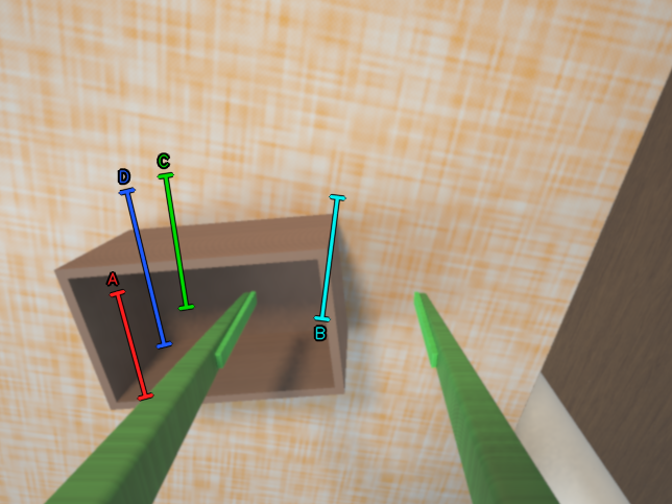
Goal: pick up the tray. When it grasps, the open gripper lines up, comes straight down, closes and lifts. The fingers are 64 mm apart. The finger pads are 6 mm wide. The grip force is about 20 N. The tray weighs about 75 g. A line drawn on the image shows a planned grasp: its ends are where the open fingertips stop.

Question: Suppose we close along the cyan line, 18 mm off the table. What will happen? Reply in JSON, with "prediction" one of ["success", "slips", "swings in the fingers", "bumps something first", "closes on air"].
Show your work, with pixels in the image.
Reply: Open fingertips: [321, 318] and [337, 197]
Way in: clear.
The fingers overlap it by 30 mm from their tips.
Width at the pads: 37 mm
Once gripped, the pads press on it about 20° from head-on.
Weight: about 75 g
Center of mass: [232, 300], 56 mm horizontally from the middle of where it's gripped
The pads can hold that.
Answer: {"prediction": "success"}
